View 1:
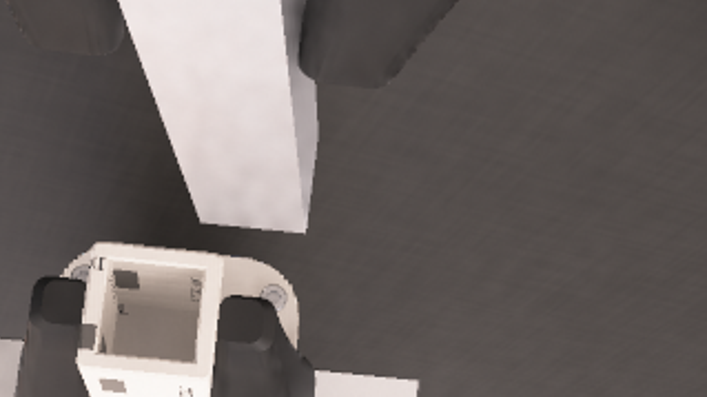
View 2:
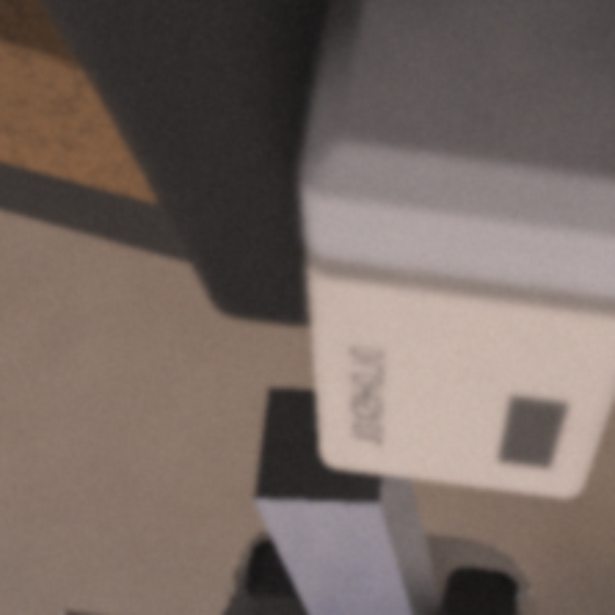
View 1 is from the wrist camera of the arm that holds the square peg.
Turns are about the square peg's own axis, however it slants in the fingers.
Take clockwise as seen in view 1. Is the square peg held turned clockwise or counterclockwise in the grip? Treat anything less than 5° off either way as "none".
none

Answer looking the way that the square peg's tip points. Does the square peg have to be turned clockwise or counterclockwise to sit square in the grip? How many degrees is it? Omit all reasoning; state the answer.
Counterclockwise, 2°

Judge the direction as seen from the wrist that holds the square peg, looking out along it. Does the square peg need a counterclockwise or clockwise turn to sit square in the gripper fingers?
Counterclockwise

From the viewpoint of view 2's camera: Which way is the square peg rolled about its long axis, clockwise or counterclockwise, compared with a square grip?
Counterclockwise
